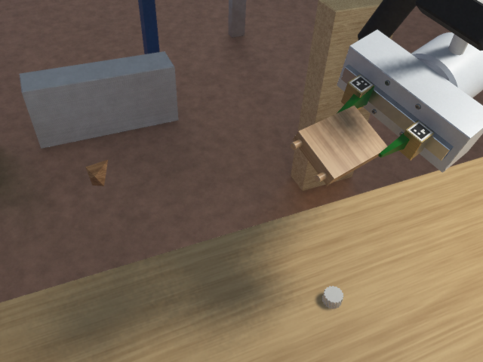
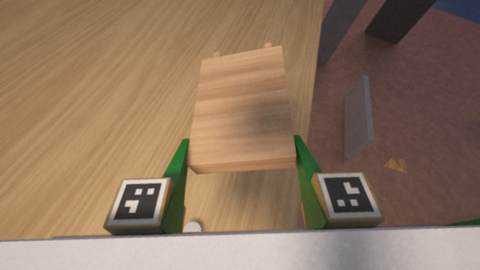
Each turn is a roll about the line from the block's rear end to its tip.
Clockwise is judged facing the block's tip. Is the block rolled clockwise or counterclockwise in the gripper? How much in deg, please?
Clockwise, 12 degrees

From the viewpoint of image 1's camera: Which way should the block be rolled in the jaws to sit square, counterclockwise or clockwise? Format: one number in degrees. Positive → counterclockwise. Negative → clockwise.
+12

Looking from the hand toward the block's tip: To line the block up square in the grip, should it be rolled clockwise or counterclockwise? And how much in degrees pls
Clockwise, 12 degrees
